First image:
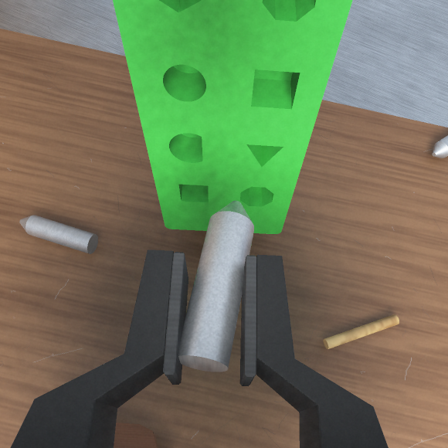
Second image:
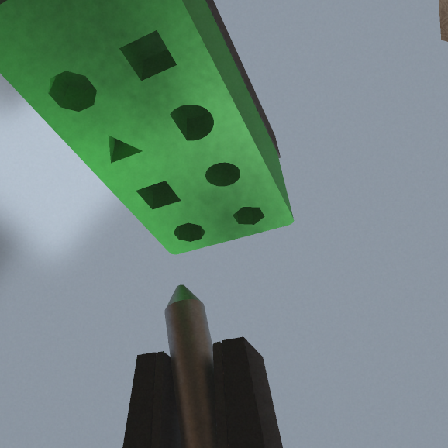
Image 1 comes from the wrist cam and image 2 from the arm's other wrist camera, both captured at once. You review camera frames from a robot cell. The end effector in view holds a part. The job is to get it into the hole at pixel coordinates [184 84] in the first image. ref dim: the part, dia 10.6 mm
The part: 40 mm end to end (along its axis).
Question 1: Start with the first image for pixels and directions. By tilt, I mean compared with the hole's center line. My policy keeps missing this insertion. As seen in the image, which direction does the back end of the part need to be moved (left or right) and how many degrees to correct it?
Right, 9 degrees
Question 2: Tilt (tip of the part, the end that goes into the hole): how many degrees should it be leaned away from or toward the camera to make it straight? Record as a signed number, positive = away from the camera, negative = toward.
-3°
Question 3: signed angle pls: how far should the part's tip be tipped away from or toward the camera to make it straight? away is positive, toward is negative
-3°
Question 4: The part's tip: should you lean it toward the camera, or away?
toward
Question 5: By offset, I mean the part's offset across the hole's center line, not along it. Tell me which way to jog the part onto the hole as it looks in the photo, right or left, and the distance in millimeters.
Left, 14.9 millimeters
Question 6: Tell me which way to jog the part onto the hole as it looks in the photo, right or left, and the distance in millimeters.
Left, 14.9 millimeters
